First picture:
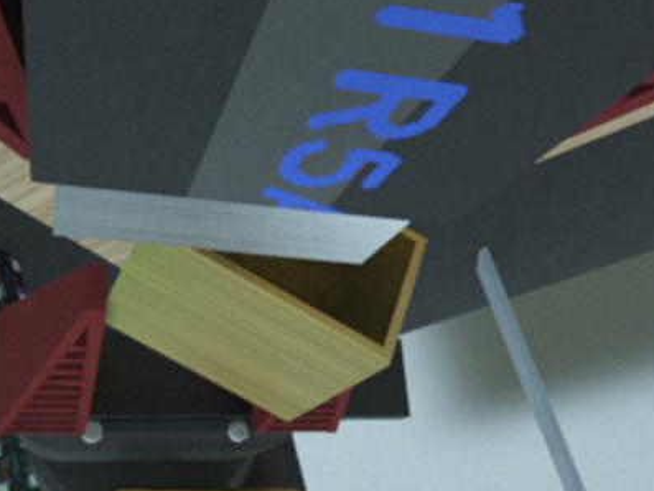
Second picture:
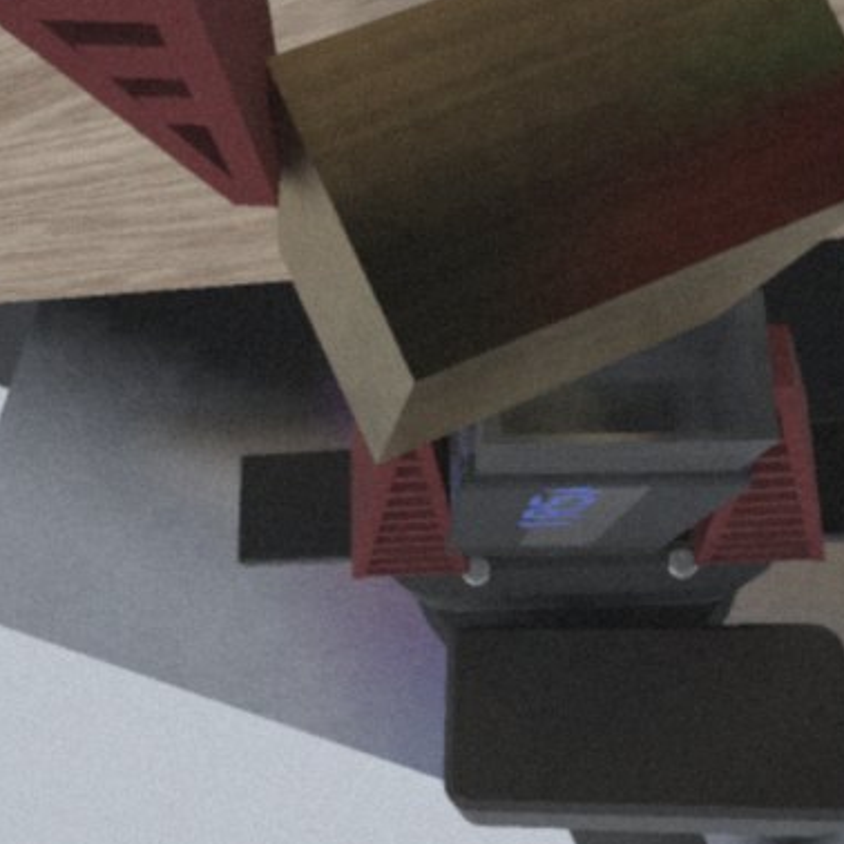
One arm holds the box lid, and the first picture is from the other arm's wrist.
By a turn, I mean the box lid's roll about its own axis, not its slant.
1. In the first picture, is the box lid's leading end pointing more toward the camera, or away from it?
toward
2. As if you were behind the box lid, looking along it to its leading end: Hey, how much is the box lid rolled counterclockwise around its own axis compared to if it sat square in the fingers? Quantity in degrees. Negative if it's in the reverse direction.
27
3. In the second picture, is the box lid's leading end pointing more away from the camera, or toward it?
away
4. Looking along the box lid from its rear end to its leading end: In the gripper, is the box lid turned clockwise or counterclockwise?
counterclockwise
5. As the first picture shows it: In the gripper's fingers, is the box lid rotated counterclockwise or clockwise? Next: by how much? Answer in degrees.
27° clockwise
